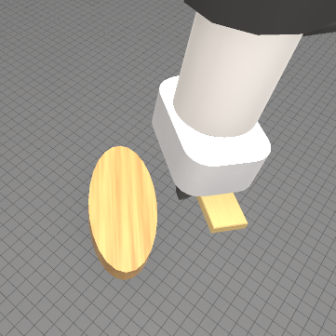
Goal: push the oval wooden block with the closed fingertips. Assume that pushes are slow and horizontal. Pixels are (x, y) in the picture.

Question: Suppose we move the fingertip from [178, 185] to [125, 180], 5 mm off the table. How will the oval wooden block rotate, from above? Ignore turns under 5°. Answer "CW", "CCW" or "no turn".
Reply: CCW
